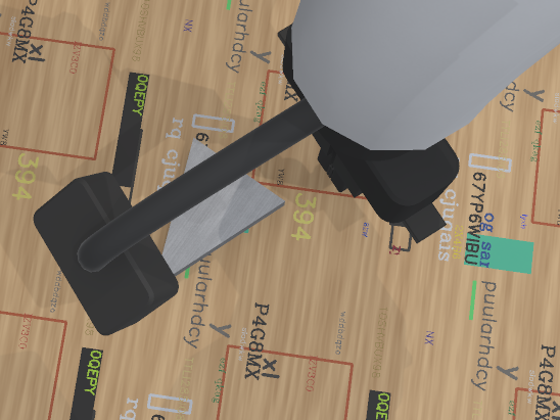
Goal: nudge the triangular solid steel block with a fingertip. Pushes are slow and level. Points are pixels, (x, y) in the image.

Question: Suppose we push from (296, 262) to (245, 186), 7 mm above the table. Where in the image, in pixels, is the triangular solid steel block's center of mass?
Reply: (211, 210)

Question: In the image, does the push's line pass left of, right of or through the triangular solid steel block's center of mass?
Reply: Right of it

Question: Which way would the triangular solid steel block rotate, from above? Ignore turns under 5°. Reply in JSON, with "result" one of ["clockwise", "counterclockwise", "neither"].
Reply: {"result": "counterclockwise"}
